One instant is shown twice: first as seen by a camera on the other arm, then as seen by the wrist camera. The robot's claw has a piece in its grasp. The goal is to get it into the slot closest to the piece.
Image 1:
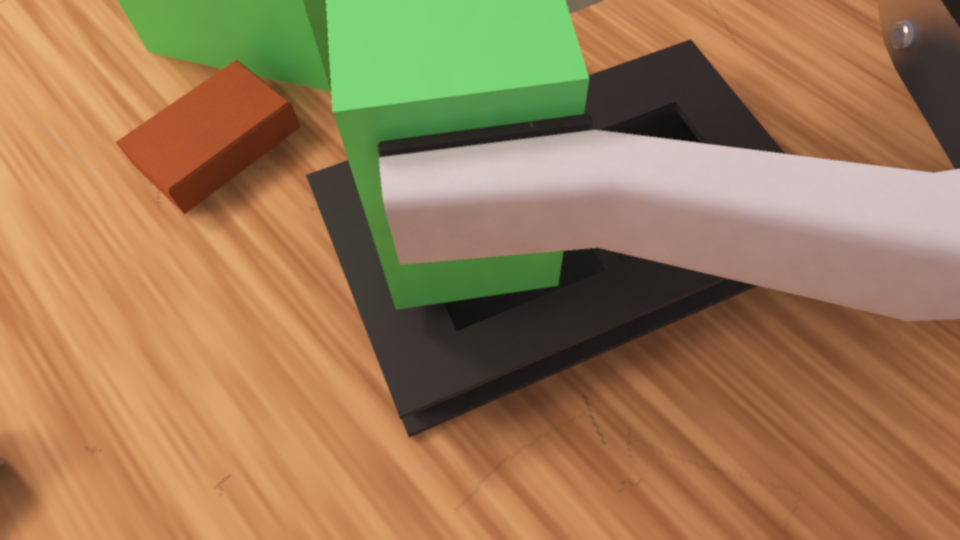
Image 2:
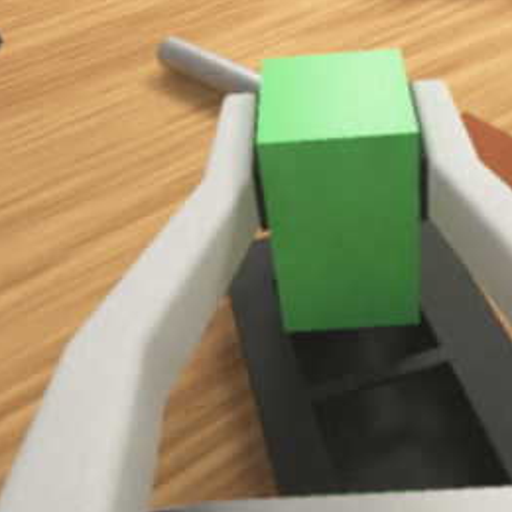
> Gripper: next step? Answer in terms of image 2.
Roll the piece 15° counterclockwise, as seen from its rear end. Move the piece 6 mm closer to the camera. Then push it straight in.
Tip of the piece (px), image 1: x=466, y=228
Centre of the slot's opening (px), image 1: x=498, y=236
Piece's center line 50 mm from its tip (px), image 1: x=448, y=31
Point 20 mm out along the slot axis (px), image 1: x=497, y=178
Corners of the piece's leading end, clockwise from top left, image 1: x=382, y=177, x=528, y=157, x=558, y=285, x=396, y=309
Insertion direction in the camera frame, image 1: [0.02, 0.48, 0.88]
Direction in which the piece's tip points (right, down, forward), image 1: [0.02, 0.48, 0.88]
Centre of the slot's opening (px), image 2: x=352, y=311
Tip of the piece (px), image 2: x=347, y=275
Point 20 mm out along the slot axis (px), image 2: x=347, y=251
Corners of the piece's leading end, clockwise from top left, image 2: x=285, y=234, x=403, y=226, x=419, y=323, x=284, y=331
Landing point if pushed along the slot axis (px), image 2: x=349, y=290
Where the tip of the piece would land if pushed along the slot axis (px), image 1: x=467, y=242
